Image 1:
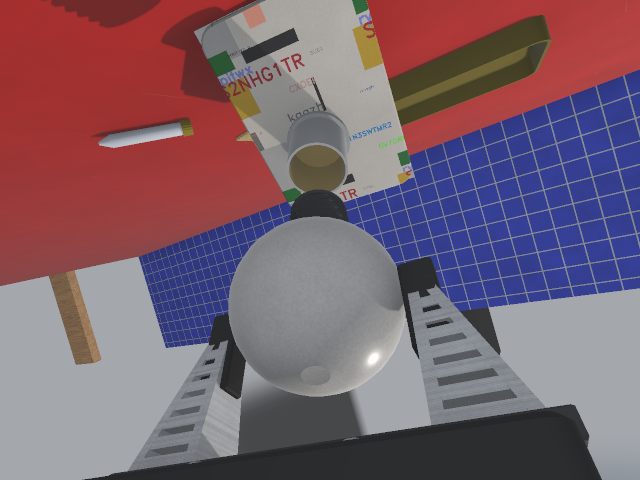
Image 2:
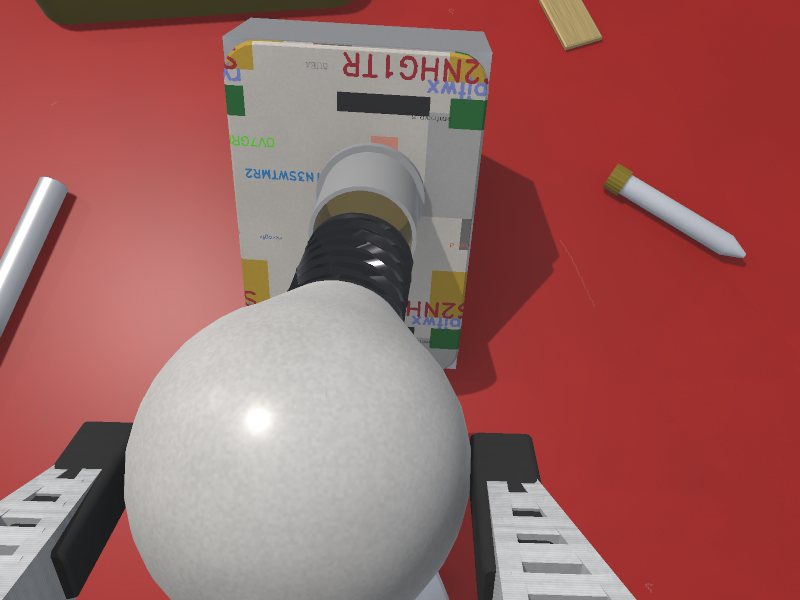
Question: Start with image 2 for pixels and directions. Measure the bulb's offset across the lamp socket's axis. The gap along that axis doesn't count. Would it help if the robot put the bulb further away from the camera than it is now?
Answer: Yes

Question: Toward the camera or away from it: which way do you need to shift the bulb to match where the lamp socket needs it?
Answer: Away

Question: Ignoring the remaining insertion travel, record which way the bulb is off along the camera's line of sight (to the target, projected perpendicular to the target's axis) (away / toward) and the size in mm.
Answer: Toward, 7.4 mm

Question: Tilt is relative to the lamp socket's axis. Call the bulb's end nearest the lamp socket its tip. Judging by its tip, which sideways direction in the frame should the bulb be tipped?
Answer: Left

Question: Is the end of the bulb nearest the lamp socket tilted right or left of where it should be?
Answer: right

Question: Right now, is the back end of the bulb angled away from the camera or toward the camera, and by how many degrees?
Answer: Away from the camera, 9 degrees

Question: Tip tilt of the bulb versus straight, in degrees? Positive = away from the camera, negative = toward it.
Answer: -9°
